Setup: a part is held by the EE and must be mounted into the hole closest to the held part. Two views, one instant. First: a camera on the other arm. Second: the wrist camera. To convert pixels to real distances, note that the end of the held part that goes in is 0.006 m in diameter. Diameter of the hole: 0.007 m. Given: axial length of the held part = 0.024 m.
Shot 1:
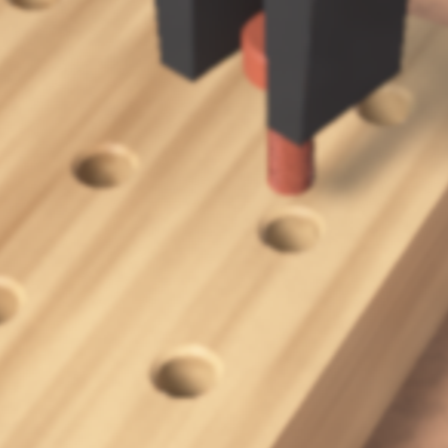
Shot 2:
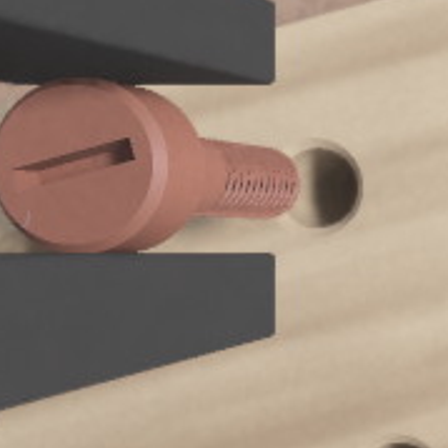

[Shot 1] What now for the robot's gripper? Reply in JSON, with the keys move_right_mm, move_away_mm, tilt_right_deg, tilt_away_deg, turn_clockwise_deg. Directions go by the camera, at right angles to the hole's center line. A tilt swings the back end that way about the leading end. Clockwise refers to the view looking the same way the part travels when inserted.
{"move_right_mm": 0.0, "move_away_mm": 0.0, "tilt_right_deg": 0, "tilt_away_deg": 0, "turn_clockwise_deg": 0}
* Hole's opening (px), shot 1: [291, 229]
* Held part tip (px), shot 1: [291, 181]
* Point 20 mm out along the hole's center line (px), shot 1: [291, 110]
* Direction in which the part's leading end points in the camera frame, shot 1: [-0.08, 0.79, 0.60]
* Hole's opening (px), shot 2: [313, 187]
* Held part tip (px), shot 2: [265, 183]
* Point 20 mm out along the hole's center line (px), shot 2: [181, 174]
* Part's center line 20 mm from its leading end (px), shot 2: [111, 168]
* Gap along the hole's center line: 8.2 mm
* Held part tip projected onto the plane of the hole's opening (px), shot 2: [313, 187]
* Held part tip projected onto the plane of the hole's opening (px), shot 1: [291, 229]
